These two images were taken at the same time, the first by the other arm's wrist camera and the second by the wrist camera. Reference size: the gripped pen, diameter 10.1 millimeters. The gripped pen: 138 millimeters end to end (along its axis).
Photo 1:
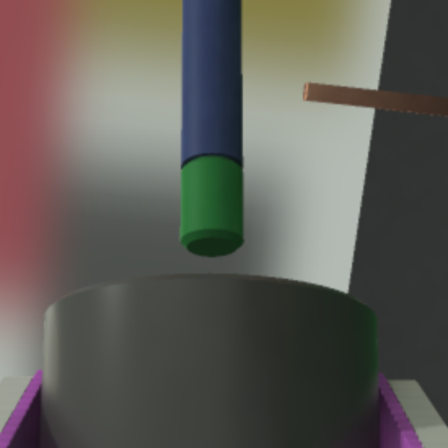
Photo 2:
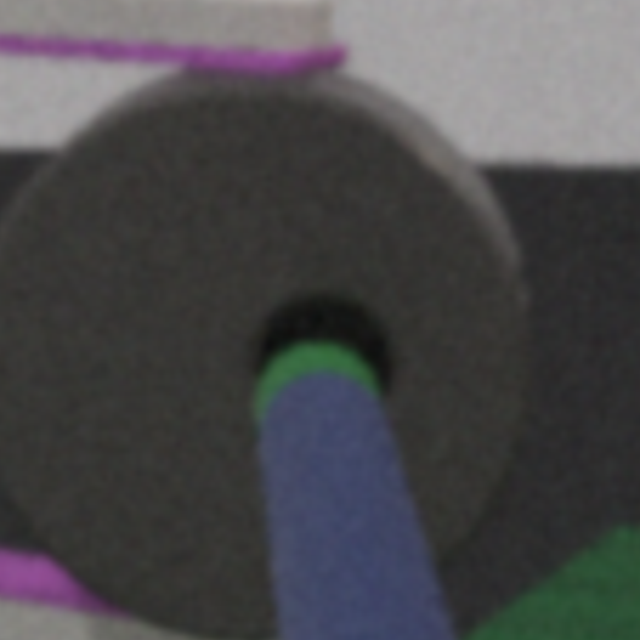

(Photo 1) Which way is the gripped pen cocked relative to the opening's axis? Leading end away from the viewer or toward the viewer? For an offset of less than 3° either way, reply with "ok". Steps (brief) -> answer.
Leading end at [212, 247]
30 mm back along its center line: [212, 78]
If it were straight, that would be at [213, 71]
The difference has a component of 6.6 px away from the viewer
At about 3.03 px/mm, that's 6.6 / 3.03 = 2.2 mm
Its tail end leans asin(2.2 / 30) = 4° that way, so its leading end points toward the viewer
Answer: toward
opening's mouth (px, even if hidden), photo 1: [211, 329]
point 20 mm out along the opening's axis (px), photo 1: [212, 207]
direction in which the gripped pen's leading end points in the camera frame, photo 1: [0.00, 0.97, -0.25]
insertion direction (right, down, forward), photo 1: [-0.01, 0.98, -0.18]
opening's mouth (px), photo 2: [323, 374]
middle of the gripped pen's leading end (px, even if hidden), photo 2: [317, 403]
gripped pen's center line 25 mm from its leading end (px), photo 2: [330, 465]
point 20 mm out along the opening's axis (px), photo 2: [315, 420]
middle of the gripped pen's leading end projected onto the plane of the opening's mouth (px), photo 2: [322, 374]
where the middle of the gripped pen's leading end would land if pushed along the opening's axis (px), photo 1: [211, 329]
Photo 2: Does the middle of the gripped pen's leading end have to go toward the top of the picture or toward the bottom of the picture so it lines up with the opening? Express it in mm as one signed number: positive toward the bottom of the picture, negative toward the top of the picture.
0.1
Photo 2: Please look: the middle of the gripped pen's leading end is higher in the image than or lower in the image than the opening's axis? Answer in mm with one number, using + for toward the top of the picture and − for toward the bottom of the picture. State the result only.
0.1
